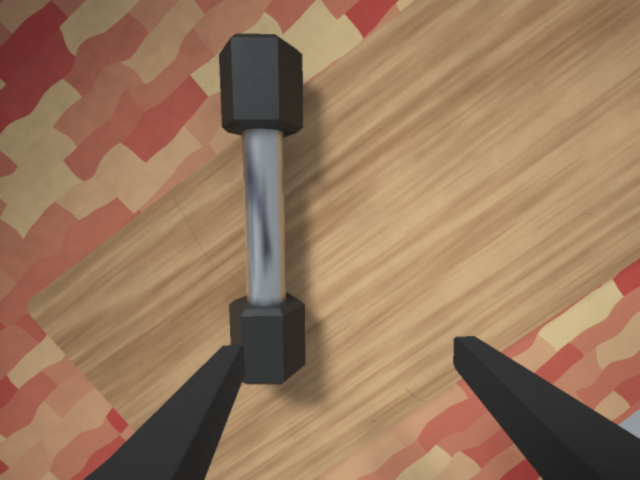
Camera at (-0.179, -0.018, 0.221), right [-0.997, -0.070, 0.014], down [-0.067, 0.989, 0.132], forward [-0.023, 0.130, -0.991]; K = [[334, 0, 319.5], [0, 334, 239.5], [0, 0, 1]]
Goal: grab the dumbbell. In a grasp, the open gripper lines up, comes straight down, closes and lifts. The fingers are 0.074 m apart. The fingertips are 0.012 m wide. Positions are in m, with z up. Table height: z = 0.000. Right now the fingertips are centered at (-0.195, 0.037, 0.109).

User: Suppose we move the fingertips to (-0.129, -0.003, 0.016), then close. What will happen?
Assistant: It's held firmly, and lifts cleanly.

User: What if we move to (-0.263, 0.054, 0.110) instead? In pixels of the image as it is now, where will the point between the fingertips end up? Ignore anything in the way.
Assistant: (532, 411)

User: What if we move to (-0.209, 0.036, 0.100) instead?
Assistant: (383, 343)

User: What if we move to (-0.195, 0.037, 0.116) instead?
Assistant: (351, 364)

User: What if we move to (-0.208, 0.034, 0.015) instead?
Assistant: (355, 281)

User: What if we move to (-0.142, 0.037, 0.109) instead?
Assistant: (200, 346)
